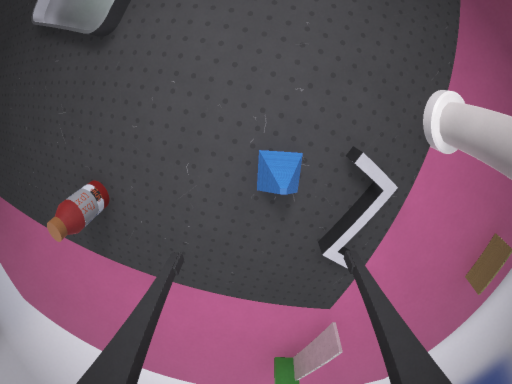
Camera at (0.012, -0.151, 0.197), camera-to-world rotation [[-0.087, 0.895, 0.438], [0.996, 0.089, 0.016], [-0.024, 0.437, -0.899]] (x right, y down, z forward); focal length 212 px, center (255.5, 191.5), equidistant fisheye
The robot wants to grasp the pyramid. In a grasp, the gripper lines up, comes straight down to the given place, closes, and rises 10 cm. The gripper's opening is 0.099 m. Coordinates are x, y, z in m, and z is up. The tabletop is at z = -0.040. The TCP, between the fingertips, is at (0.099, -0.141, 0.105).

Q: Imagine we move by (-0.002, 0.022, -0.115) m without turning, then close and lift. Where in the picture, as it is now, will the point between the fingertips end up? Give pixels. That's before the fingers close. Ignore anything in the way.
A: (283, 181)

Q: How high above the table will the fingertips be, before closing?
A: 0.031 m

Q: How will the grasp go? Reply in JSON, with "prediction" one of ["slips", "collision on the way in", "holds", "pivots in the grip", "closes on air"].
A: {"prediction": "holds"}

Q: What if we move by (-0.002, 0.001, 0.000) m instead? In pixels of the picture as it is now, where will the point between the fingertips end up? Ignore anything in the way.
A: (266, 255)

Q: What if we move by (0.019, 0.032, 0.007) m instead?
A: (309, 288)

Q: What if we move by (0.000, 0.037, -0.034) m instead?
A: (313, 229)

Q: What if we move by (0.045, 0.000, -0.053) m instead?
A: (258, 254)

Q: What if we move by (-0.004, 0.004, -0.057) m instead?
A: (268, 204)

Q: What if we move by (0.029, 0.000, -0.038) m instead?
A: (259, 251)

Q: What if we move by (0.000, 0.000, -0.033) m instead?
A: (263, 226)

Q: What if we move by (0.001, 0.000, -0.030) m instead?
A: (263, 229)
